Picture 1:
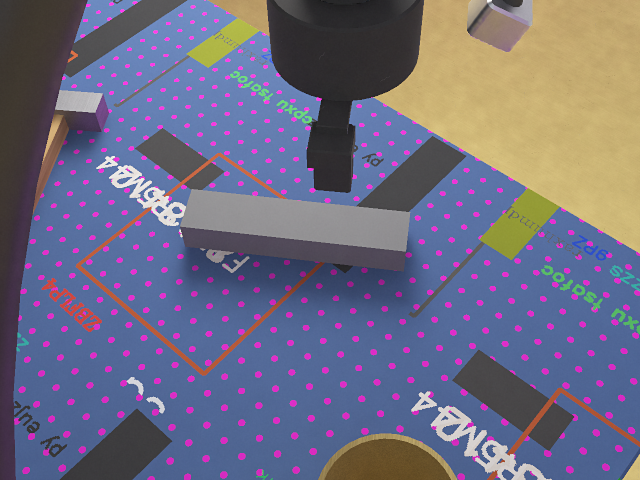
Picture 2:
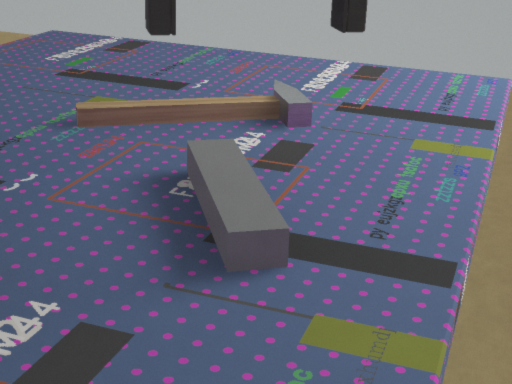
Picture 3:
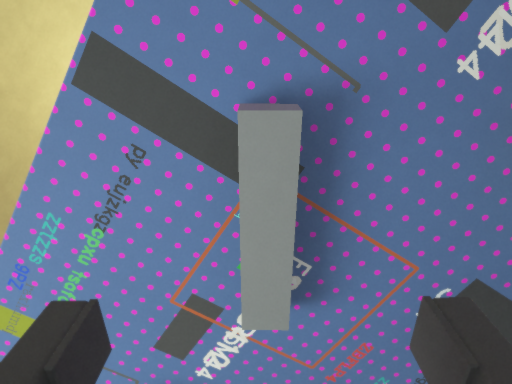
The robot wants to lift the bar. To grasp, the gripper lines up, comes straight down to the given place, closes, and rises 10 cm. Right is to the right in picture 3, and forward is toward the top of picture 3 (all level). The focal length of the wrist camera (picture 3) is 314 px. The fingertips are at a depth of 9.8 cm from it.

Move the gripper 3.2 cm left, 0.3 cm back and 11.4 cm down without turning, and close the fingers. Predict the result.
A finger hits the bar on the way in.

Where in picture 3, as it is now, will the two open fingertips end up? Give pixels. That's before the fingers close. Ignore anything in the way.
(134, 187) and (283, 186)
